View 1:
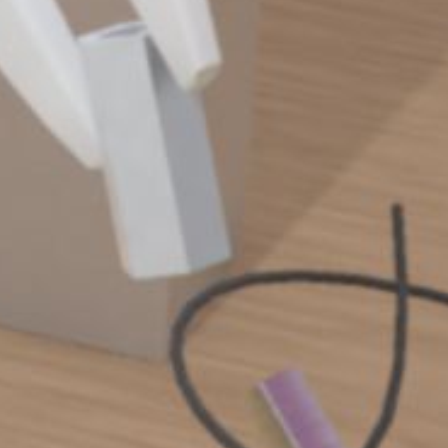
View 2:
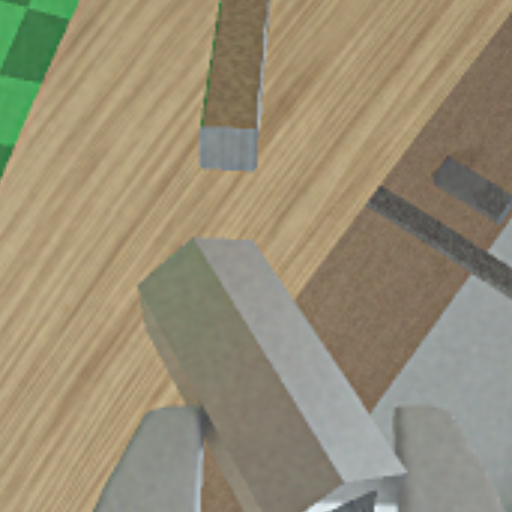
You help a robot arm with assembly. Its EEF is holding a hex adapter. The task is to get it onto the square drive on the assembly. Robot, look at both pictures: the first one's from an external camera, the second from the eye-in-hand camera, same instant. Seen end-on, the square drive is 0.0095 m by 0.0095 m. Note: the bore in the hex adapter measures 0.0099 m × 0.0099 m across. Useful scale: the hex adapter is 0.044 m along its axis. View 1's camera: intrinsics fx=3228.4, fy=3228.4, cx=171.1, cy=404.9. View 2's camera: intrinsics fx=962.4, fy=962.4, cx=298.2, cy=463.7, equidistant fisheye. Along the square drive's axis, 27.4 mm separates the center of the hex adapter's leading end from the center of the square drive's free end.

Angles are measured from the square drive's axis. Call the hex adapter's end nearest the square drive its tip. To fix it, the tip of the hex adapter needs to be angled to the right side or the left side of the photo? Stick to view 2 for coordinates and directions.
It needs to be angled to the right side.
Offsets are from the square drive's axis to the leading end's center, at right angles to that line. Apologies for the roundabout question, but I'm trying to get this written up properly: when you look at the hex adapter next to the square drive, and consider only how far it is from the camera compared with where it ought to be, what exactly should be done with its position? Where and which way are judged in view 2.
Move it closer to the camera
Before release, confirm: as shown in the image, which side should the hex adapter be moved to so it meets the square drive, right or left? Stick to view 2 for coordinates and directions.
Right
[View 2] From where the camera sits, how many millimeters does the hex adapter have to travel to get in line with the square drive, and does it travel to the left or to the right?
2.3 mm, to the right
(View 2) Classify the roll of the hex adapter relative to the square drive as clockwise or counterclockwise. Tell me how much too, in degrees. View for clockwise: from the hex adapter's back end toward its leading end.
4 degrees counterclockwise
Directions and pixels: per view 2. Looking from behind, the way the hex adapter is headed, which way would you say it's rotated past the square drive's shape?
Counterclockwise.
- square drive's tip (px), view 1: [266, 383]
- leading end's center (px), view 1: [177, 264]
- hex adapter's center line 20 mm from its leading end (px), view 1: [156, 158]
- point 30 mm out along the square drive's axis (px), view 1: [186, 242]
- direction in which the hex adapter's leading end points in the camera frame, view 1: [0.19, 0.95, 0.25]
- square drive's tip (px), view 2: [228, 149]
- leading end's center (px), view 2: [197, 284]
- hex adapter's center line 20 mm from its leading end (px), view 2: [257, 383]
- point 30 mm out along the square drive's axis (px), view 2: [213, 288]
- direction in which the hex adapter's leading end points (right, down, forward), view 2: [-0.46, -0.77, 0.44]
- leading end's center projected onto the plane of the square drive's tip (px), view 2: [213, 159]
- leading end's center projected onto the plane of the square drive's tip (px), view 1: [250, 393]
